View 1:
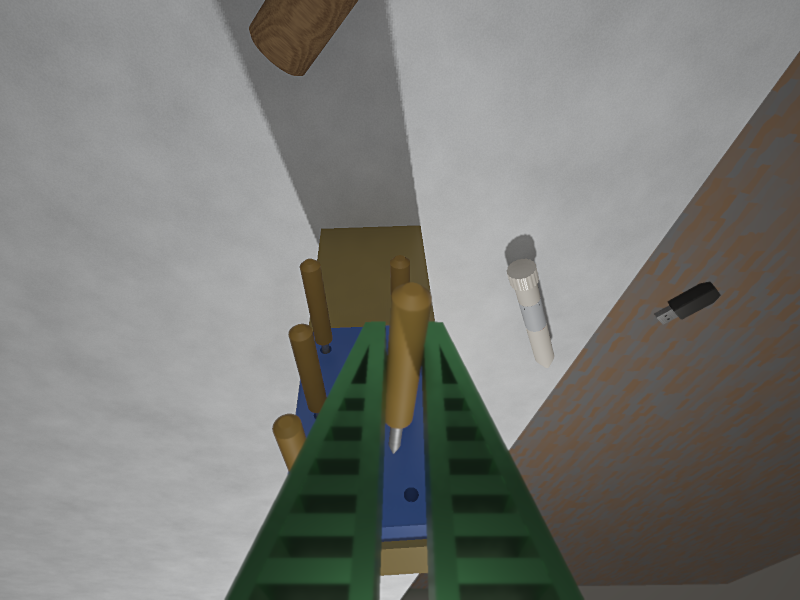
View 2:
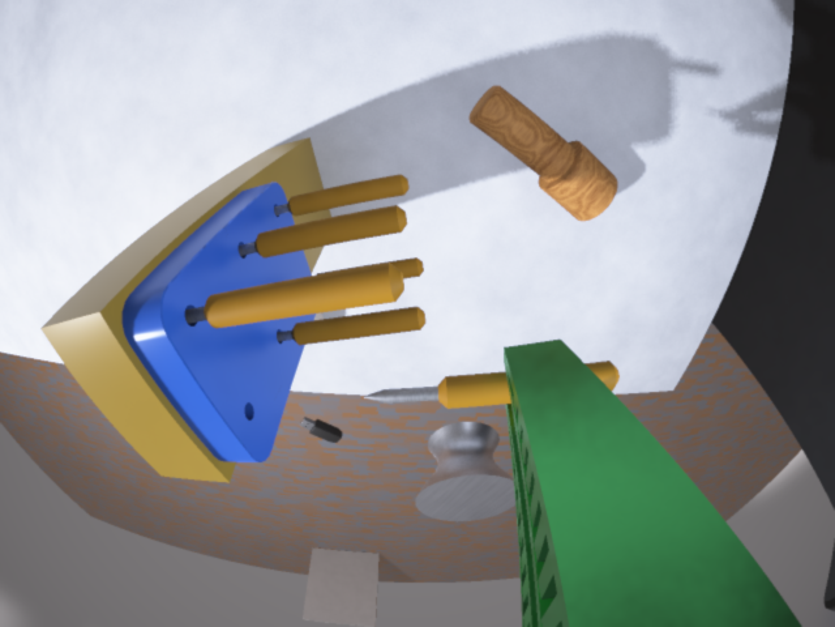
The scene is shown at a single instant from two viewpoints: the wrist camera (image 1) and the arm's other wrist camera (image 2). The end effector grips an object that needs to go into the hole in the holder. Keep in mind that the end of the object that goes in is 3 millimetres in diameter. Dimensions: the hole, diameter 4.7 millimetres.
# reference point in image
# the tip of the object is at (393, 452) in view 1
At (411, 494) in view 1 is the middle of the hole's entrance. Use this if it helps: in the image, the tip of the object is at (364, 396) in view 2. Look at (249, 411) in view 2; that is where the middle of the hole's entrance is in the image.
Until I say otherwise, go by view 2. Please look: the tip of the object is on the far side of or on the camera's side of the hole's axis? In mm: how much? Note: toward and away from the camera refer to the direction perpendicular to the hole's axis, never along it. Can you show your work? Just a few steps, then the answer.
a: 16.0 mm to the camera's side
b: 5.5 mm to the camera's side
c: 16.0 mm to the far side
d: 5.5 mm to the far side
View 2: tip at (364, 396), hole at (249, 411)
View 1: tip at (393, 452), hole at (411, 494)
Let g be the gap along the axis, d the offset away from view 2's camera, and s the offset downward in view 2
s ≈ -1.6 mm
In view 2 it looks 24.8 mm out along the axis: 0.85 g + 0.53 d = 24.8
In view 1 it looks -4.9 mm across the axis (right is positive): 0.67 d + 0.74 s = -4.9
Solving: g = 32.6 mm, d = -5.5 mm
Answer: b
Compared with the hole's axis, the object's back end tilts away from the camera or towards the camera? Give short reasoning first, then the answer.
If it were straight, the object would be seen about 75° from end-on
It's seen about 79° from end-on
Its back end leans 79 - 75 = 4° away from the camera, so its tip points towards the camera
Answer: away
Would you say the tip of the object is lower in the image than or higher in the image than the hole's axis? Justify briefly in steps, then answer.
Tip at (364, 396), hole at (249, 411)
Gap along the axis ≈ 32.7 mm
Pushed straight in, it lands at (237, 405)
Its miss has a component of 6.4 px up in the image
Scale that way ≈ 3.97 px/mm
Offset = 6.4 / 3.97 = 1.6 mm
Answer: higher
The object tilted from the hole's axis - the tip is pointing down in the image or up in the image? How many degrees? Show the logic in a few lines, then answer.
Tip at (364, 396)
50 mm back along its center line: (588, 378)
If it were straight, that would be at (591, 366)
The difference has a component of 11.4 px down in the image
At about 4.52 px/mm, that's 11.4 / 4.52 = 2.5 mm
Its back end leans asin(2.5 / 50) = 3° that way, so its tip points up in the image
Answer: up, 3°
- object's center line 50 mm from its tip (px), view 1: (409, 318)
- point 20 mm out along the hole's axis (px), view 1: (412, 465)
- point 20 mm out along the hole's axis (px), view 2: (319, 407)
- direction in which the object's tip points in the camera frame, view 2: [-1.00, 0.07, 0.07]
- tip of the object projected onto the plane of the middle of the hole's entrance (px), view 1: (395, 503)
